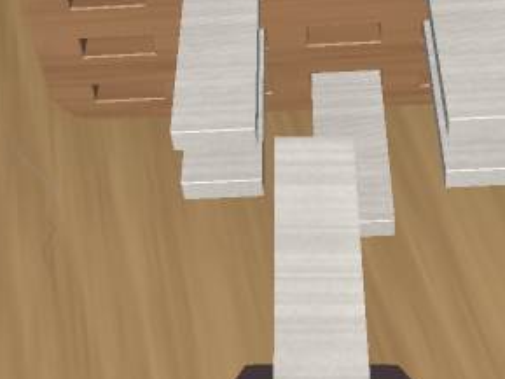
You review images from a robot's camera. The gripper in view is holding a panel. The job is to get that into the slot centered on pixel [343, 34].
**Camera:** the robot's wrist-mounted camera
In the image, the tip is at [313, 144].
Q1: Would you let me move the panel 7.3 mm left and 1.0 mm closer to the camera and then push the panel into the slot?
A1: Not yet. That move goes the wrong way. Turn the panel 4° counterclockwise, as seen from its back end. Move the panel 7.3 mm right and 1.0 mm closer to the camera. Then guide it straight in.
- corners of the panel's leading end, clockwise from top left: [274, 136], [353, 136], [351, 152], [274, 152]
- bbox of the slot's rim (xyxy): [307, 23, 380, 45]
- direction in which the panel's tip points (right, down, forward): [0.00, -0.66, 0.75]
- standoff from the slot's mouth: 28.9 mm
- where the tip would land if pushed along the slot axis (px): [310, 39]
